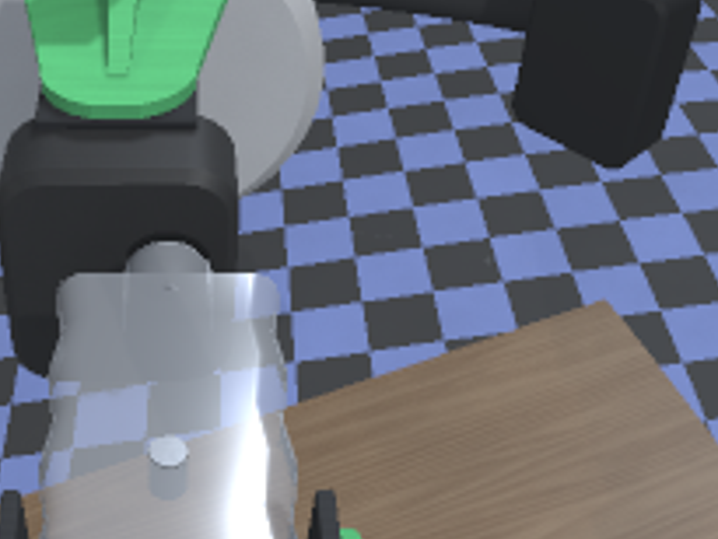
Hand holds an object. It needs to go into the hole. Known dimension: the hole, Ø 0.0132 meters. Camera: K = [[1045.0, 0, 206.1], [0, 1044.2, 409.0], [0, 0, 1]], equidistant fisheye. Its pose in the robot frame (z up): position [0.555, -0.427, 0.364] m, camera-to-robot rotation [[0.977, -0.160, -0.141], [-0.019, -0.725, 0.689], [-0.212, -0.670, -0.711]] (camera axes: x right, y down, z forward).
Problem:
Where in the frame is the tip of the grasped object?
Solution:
[167, 273]

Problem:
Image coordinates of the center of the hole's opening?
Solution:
[167, 267]

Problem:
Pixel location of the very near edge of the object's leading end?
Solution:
[168, 241]

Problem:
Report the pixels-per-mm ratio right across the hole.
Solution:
6.8

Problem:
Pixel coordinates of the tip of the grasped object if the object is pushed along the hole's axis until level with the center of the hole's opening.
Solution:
[168, 254]

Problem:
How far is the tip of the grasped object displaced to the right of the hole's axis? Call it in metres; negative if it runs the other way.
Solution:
0.0001

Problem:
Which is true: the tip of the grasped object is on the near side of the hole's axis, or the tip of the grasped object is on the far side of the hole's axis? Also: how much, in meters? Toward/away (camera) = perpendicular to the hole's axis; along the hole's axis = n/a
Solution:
Near side, 0.0024 m

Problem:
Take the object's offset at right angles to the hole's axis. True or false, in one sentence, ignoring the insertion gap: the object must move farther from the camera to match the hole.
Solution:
True, it must move farther from the camera.

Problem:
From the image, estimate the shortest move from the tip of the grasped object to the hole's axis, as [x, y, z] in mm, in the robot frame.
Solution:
[-0.6, 0.1, -2.3]

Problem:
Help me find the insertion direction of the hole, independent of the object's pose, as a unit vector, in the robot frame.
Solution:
[0.00, 1.00, 0.03]

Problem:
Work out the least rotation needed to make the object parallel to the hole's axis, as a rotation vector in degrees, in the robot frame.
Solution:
[0, 0, 0]

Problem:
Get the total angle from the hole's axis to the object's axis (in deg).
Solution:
0°
